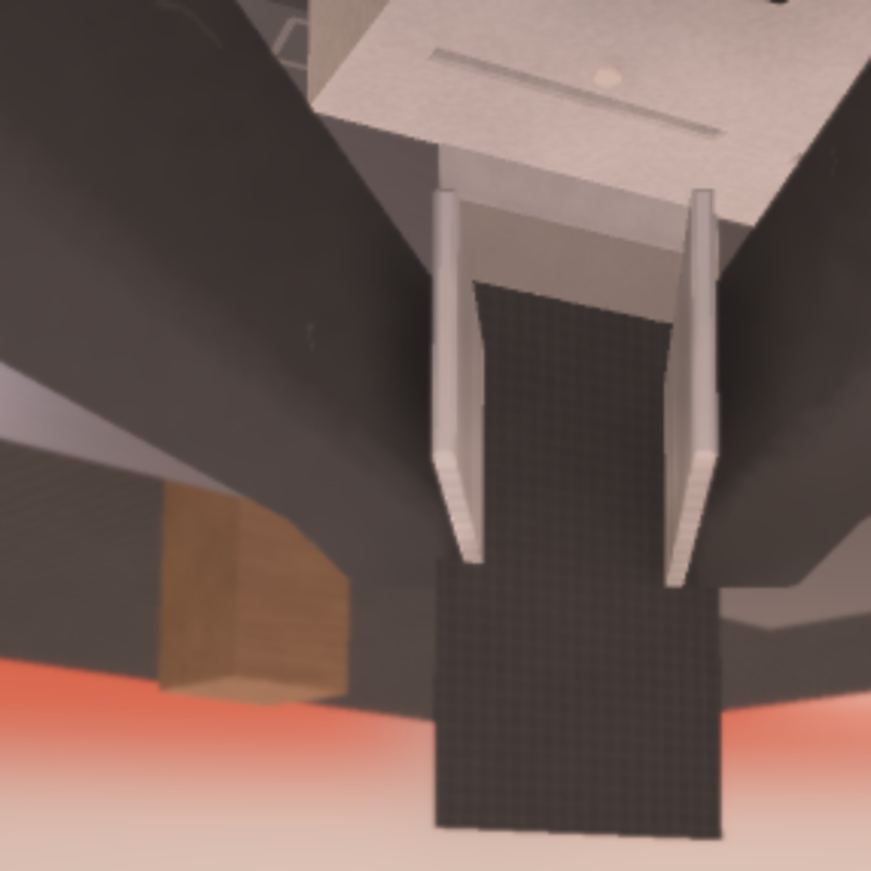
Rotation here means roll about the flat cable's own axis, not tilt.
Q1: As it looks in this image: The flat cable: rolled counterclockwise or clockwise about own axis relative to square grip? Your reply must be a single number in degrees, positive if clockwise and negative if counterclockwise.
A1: 29

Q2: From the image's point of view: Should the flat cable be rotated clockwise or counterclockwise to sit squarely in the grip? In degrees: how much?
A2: 29 degrees counterclockwise

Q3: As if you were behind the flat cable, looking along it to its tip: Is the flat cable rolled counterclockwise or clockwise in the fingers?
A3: Clockwise
